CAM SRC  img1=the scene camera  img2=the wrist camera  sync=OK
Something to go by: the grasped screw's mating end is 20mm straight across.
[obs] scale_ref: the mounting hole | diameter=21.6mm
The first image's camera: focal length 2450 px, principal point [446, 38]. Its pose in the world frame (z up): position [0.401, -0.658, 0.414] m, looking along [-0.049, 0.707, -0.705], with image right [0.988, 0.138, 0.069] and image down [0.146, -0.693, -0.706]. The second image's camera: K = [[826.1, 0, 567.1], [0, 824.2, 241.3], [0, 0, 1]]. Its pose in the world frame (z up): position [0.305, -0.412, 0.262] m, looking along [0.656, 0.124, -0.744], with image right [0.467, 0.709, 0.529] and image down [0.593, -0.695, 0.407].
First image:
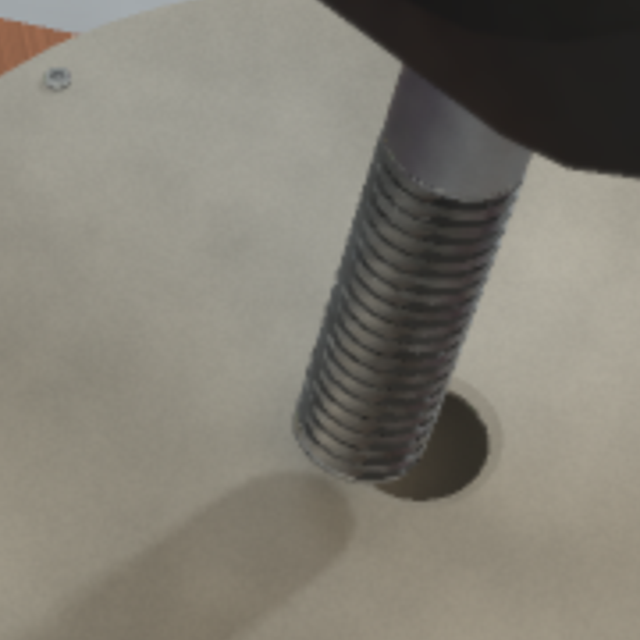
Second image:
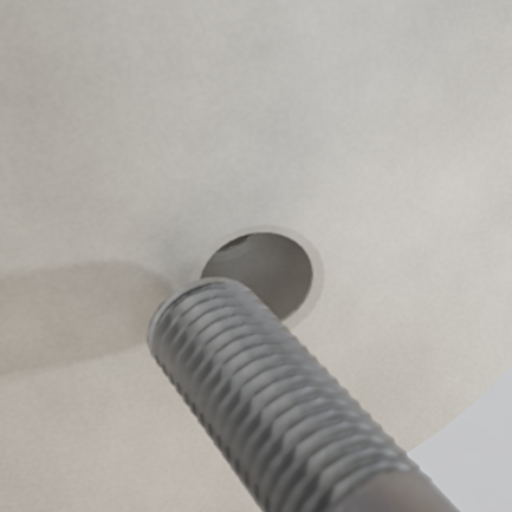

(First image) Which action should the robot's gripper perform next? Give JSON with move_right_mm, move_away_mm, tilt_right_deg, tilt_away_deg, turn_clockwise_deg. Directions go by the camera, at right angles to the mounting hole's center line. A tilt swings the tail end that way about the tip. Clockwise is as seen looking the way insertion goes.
{"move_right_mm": 8.7, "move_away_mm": 8.5, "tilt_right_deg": -10, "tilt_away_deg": -5, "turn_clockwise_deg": 0}
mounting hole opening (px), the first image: [417, 436]
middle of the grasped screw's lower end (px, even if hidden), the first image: [358, 433]
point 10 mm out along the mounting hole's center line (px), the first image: [422, 395]
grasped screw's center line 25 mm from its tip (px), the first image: [397, 317]
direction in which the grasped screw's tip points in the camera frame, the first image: [-0.24, 0.74, 0.63]
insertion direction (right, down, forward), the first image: [-0.07, 0.71, 0.71]
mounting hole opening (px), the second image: [259, 285]
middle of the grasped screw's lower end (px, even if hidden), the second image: [203, 323]
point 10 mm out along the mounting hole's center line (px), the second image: [273, 308]
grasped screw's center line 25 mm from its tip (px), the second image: [266, 399]
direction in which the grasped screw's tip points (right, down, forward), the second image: [-0.67, -0.42, 0.61]
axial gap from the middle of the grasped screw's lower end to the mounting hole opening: 0.011 m
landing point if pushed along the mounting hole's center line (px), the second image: [192, 295]
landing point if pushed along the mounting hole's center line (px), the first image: [355, 478]
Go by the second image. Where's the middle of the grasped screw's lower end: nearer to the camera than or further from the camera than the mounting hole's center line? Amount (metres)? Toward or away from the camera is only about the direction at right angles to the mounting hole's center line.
0.004 m nearer
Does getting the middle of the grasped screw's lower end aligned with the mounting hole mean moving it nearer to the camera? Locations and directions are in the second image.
no
